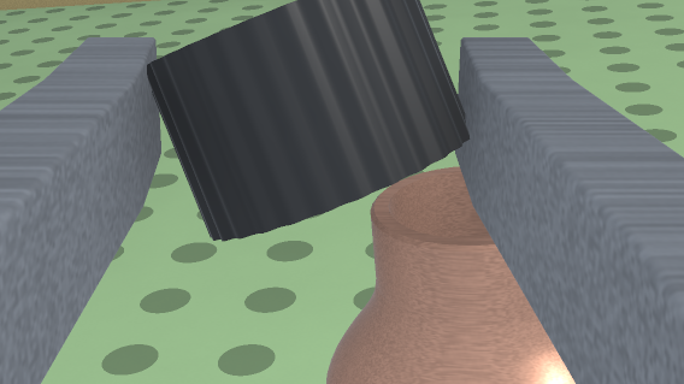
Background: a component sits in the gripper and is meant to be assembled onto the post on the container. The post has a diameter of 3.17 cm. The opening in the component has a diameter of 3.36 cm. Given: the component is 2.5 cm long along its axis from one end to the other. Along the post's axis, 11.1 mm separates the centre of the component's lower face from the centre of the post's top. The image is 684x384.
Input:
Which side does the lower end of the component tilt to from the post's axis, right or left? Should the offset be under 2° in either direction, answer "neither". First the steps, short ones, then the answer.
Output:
Lower end at (340, 182)
20 mm back along its center line: (286, 46)
If it were straight, that would be at (327, 41)
The difference has a component of 44.7 px left
At about 7.44 px/mm, that's 44.7 / 7.44 = 6.0 mm
Its top leans asin(6.0 / 20) = 17° that way, so its lower end points right
So: right
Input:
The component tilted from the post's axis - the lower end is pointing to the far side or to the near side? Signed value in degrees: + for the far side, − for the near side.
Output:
-12
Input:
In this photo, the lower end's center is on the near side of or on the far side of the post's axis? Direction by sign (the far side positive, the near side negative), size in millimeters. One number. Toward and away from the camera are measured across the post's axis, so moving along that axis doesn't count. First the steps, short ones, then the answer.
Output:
Lower end at (340, 182), post at (473, 201)
Gap along the axis ≈ 11.1 mm
Pushed straight on, it lands at (347, 256)
Its miss has a component of 47.5 px to the near side
Scale that way ≈ 2.88 px/mm
Offset = 47.5 / 2.88 = 16.5 mm
So: -16.5
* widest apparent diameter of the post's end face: 201 px
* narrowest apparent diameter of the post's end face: 80 px
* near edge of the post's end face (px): (482, 245)
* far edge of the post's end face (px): (465, 165)
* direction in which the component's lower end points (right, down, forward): [0.37, 0.93, 0.01]
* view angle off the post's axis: 67°
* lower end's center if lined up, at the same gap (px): (469, 133)
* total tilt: 21°
